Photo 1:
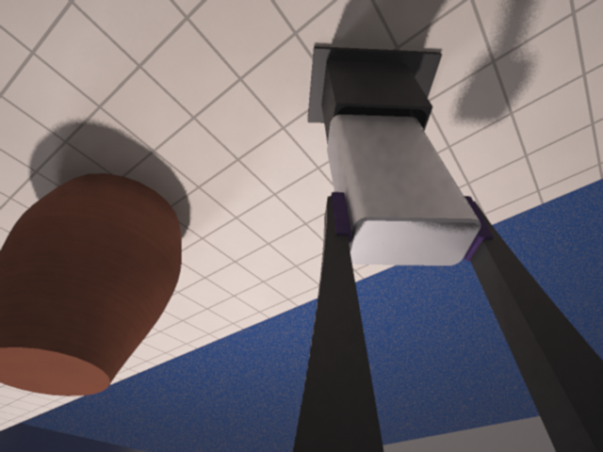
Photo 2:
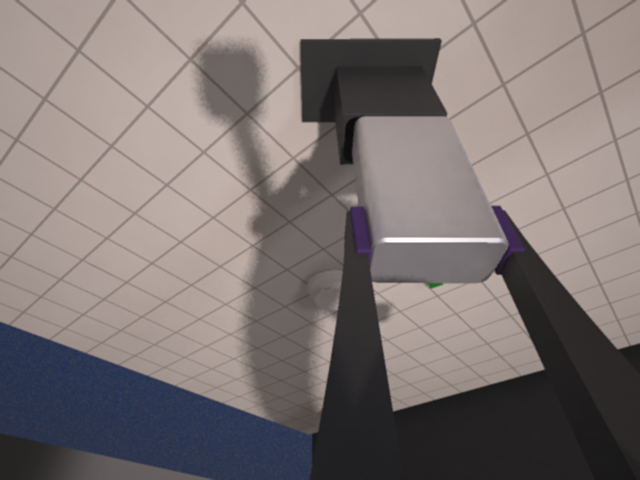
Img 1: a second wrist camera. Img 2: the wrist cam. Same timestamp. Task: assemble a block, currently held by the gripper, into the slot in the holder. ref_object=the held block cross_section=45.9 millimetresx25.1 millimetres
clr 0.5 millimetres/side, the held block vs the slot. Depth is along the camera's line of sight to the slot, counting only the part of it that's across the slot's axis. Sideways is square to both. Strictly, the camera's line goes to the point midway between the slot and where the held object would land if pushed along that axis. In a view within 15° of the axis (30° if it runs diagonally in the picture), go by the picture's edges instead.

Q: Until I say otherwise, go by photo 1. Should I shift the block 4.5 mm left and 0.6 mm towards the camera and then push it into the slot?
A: No. That move goes the wrong way. Shift the block 4.5 mm right and 0.6 mm towards the camera. Then push it straight in.

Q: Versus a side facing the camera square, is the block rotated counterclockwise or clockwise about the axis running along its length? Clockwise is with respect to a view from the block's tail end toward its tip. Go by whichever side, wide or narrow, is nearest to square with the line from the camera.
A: clockwise
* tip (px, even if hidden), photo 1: [371, 137]
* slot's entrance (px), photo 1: [378, 130]
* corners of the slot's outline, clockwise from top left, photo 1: [338, 106], [429, 109], [414, 153], [331, 150]
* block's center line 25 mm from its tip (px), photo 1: [381, 163]
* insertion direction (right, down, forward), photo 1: [-0.01, -0.70, 0.71]
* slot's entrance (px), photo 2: [390, 140]
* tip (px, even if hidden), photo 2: [399, 138]
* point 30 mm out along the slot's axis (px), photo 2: [401, 176]
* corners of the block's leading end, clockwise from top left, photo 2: [357, 117], [450, 117], [438, 158], [353, 157]
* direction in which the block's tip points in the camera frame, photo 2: [0.01, -0.74, 0.68]
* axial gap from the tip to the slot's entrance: 2.3 mm
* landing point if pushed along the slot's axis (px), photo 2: [399, 136]
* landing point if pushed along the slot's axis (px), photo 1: [370, 134]

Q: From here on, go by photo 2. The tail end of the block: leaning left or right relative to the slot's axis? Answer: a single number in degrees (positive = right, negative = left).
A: -1

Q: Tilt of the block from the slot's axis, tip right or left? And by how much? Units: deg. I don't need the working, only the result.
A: 1° right

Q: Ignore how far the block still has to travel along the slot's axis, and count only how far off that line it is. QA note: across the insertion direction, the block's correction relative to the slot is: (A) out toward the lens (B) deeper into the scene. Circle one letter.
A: B

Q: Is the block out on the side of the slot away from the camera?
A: No
